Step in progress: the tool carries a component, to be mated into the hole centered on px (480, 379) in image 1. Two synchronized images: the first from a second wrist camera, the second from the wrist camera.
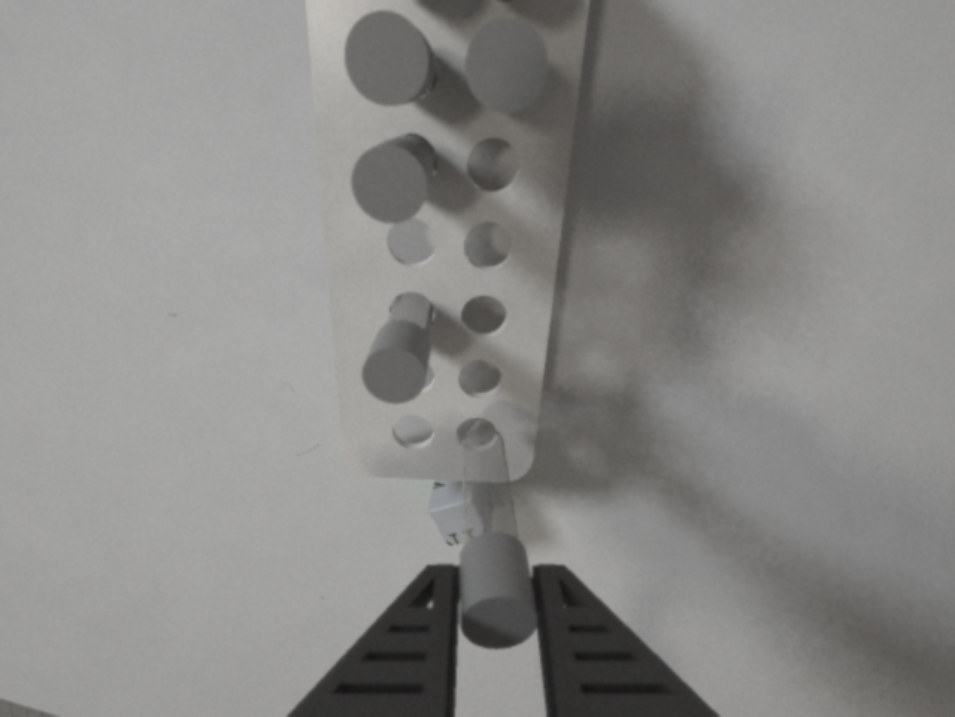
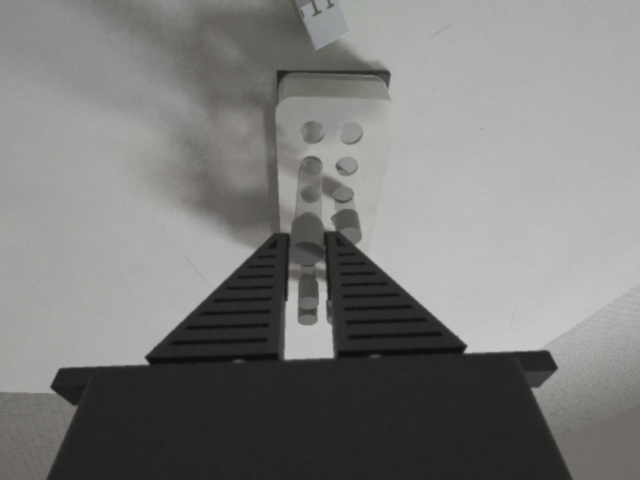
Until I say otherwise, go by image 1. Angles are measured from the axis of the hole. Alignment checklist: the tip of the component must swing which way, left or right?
right

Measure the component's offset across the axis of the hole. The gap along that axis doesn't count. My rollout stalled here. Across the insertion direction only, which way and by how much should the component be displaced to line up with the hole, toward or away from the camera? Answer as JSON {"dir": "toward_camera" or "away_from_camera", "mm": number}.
{"dir": "toward_camera", "mm": 8.9}
